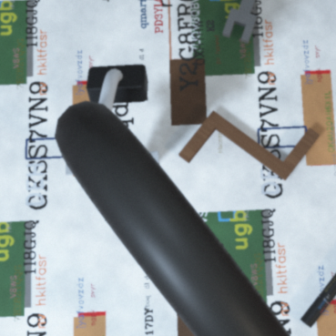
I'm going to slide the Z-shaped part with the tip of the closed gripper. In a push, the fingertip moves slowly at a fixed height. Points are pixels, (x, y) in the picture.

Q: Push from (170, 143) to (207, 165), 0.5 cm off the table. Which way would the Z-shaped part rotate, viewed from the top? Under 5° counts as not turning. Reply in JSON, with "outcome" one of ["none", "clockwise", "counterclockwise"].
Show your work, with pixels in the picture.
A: In the picture, it goes mostly right.
The center of mass is at (249, 145).
The push's line passes below the center of mass.
Pushing right, below the center of mass, turns it counterclockwise.
Answer: {"outcome": "counterclockwise"}
